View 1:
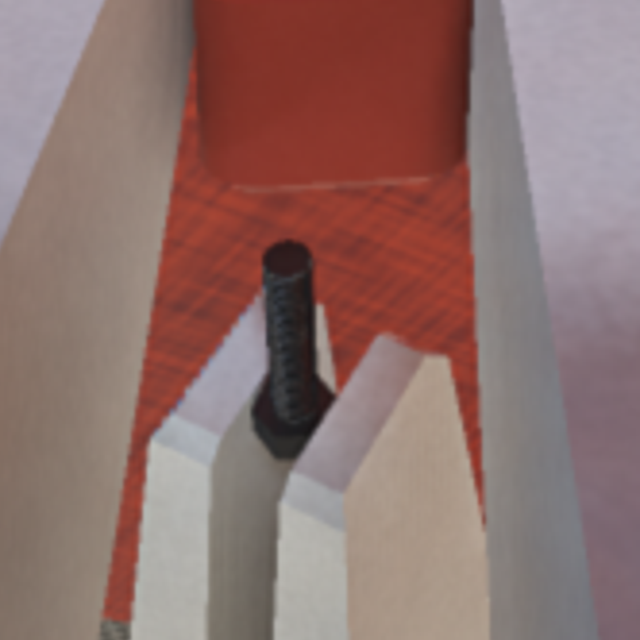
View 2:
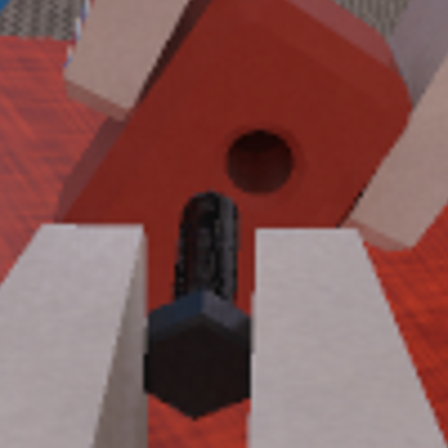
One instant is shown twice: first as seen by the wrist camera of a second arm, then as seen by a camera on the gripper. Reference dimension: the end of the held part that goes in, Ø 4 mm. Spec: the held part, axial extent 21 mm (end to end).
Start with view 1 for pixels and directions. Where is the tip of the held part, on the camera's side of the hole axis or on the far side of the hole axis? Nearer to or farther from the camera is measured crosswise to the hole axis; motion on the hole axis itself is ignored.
far side
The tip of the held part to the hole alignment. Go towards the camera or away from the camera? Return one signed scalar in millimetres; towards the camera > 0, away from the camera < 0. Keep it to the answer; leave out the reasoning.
1
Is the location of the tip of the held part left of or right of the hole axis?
left
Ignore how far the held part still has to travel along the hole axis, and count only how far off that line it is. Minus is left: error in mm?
-4 mm
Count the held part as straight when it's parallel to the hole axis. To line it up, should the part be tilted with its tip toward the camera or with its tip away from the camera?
Tilt it 7° with its tip away from the camera.
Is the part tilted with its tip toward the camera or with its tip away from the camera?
It's tilted 7° with its tip toward the camera.
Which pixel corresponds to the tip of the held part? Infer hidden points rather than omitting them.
(287, 258)
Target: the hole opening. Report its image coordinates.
(338, 105)
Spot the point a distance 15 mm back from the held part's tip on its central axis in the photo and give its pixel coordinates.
(294, 385)
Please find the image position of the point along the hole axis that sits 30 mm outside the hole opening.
(337, 416)
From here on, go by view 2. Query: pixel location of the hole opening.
(259, 166)
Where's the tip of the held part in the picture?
(210, 216)
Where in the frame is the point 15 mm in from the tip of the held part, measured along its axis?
(201, 324)
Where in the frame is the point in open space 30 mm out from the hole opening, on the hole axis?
(277, 313)
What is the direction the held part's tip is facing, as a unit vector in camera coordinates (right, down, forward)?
[0.01, -0.43, 0.90]
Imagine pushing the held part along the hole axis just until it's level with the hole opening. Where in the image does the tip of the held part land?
(208, 153)
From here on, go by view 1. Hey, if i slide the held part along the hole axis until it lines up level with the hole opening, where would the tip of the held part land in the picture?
(284, 97)
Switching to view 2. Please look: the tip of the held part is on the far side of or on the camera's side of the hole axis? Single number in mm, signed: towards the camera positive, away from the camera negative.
1
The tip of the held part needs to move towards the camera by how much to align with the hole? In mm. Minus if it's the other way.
-1
